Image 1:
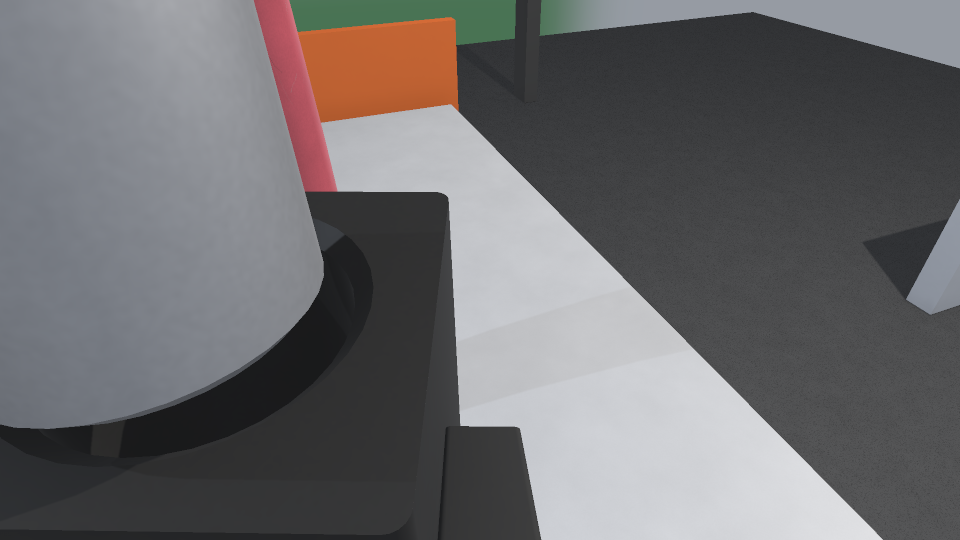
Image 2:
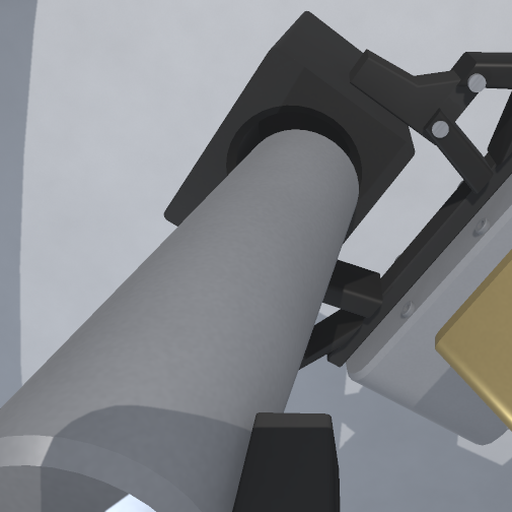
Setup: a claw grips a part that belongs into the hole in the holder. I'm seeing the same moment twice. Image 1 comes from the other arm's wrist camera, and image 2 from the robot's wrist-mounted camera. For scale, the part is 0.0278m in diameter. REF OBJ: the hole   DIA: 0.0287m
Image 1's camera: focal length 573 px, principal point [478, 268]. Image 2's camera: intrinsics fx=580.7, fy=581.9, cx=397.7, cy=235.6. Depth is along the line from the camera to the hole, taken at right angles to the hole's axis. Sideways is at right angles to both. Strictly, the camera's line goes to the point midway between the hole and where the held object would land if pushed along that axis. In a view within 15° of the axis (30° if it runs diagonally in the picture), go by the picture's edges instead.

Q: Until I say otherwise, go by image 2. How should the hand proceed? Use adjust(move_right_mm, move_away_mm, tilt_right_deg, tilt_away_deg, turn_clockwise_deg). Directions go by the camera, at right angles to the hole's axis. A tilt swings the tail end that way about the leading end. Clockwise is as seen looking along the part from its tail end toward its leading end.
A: adjust(-2.6, -1.6, 7, -2, 0)
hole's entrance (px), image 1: [193, 306]
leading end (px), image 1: [164, 316]
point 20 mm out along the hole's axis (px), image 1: [99, 94]
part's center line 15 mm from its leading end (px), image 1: [85, 149]
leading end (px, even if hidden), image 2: [302, 183]
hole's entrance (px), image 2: [294, 172]
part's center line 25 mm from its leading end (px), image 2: [276, 227]
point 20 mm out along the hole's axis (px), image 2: [285, 204]
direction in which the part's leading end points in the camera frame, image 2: [0.07, -0.44, 0.90]
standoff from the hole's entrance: 1.7 mm
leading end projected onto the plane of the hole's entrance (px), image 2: [303, 181]
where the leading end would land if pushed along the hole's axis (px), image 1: [171, 329]
